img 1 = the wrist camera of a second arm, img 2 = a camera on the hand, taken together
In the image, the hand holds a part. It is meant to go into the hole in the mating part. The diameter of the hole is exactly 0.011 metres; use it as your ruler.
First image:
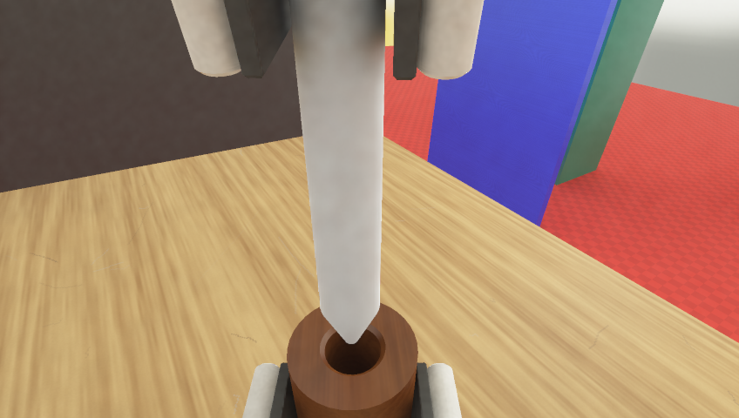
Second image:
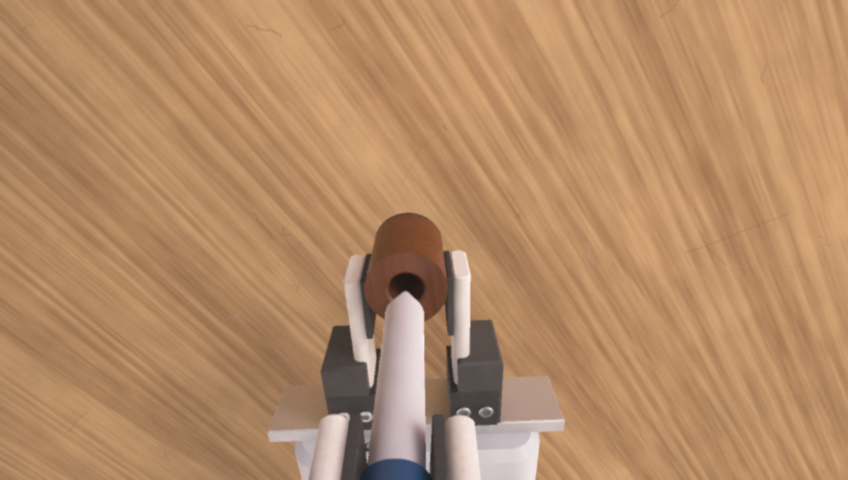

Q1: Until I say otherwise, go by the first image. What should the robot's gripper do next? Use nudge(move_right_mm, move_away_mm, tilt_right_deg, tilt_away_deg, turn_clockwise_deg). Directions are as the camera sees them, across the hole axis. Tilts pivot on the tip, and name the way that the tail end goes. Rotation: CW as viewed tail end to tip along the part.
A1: nudge(0.2, 0.2, 0, 0, 0)
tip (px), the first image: (351, 338)
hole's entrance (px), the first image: (352, 346)
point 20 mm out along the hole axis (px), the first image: (349, 268)
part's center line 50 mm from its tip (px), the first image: (340, 60)
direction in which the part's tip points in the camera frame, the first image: [0.00, 0.84, 0.55]
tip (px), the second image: (405, 295)
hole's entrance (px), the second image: (406, 290)
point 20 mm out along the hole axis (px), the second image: (404, 329)
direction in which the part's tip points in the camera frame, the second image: [-0.01, -0.41, 0.91]
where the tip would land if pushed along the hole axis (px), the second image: (405, 290)
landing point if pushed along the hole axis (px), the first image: (351, 347)
